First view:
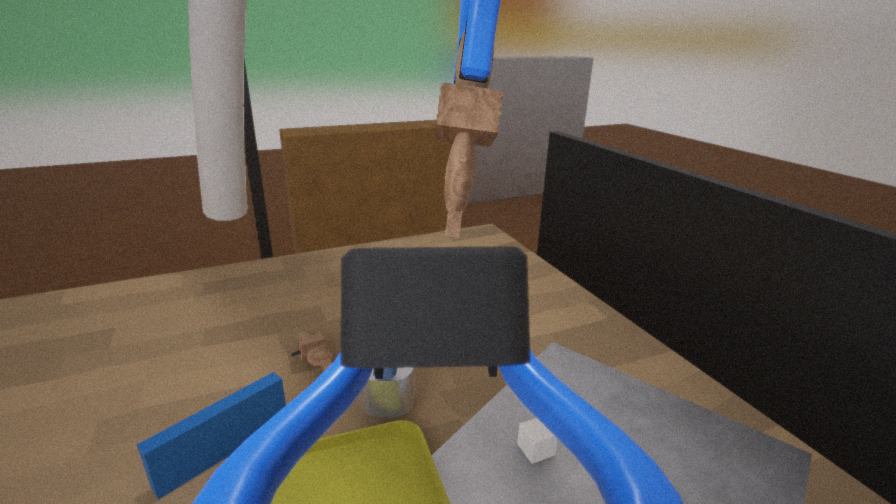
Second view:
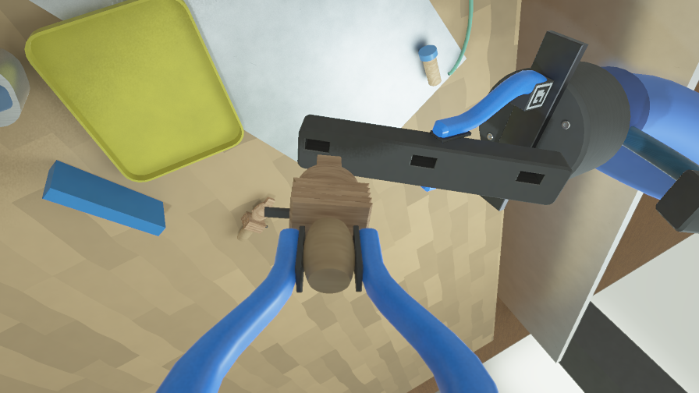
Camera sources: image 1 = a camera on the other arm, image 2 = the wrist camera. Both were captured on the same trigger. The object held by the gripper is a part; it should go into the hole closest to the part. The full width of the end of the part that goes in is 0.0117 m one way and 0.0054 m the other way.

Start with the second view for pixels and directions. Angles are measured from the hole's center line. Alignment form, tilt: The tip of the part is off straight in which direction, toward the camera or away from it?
The tip is off straight by 9° away from the camera.
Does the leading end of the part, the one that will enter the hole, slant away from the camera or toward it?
away
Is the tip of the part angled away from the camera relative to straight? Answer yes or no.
yes
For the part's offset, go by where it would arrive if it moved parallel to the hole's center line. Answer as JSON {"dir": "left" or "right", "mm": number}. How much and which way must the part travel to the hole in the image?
{"dir": "left", "mm": 8}
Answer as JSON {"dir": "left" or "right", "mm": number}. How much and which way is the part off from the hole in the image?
{"dir": "right", "mm": 8}
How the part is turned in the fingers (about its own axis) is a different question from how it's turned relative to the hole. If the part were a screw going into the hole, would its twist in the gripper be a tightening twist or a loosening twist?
It would be a tightening twist of 5 degrees.
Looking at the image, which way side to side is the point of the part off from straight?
Left
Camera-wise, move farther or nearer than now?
Farther
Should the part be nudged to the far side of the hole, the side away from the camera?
Yes
